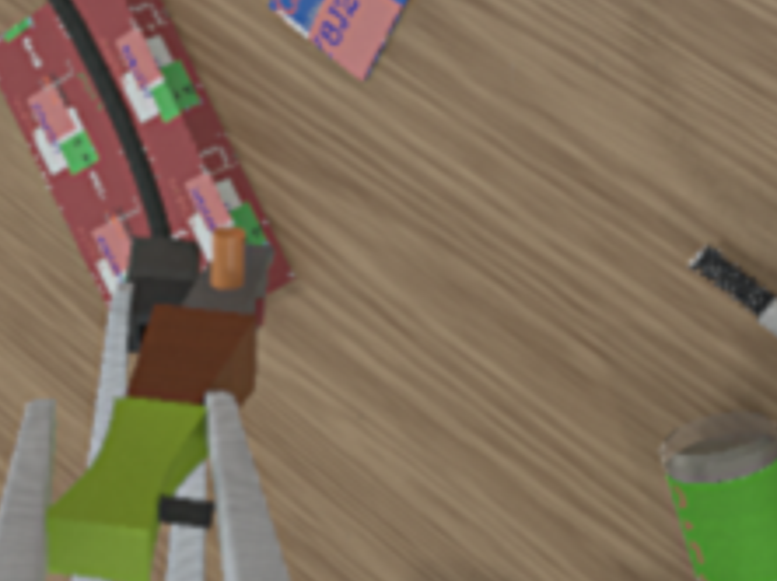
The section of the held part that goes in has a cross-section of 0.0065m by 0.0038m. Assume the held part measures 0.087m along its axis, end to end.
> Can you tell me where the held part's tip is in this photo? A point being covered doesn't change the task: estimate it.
(256,254)

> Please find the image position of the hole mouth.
(157,336)

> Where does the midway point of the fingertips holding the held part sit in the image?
(131,410)

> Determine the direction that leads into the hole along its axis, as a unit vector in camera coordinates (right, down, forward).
[-0.05, -0.41, 0.91]

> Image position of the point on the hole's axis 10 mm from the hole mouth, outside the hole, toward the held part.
(155,363)

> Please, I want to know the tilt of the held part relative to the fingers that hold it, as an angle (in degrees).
17.2

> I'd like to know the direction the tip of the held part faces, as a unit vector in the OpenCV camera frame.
[0.18, -0.38, 0.91]

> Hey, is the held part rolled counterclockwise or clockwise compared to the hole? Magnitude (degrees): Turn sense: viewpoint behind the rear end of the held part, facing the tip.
4.6 degrees counterclockwise

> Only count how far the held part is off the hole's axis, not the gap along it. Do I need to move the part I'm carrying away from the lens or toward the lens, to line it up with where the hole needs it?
I need to move it away from the lens.

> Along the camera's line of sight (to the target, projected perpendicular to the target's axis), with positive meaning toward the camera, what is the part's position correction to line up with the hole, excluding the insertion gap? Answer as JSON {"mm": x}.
{"mm": -16}

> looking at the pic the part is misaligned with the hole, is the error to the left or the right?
to the right

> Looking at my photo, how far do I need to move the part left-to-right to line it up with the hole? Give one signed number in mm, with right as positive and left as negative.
-16 mm

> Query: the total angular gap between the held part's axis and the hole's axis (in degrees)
13.2
